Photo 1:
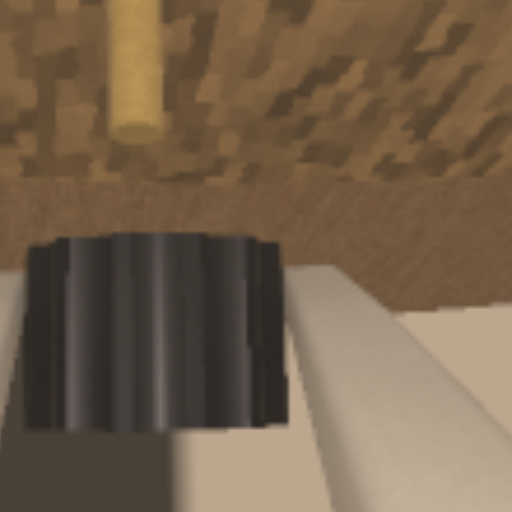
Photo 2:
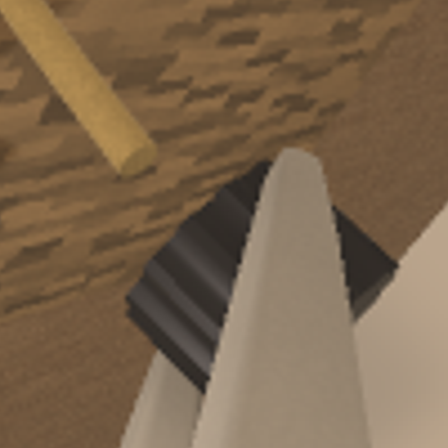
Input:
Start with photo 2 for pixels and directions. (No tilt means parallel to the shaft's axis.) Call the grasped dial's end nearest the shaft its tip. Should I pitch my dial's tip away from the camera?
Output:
Yes.
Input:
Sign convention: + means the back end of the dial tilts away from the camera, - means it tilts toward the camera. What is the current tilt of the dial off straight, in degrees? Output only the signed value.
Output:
+6
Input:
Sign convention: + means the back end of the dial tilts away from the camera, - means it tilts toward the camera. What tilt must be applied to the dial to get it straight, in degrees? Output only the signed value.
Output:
-6
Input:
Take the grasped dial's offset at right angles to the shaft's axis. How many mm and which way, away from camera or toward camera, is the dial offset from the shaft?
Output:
2 mm toward the camera.
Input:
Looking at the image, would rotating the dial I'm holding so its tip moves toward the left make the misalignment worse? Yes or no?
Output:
Yes
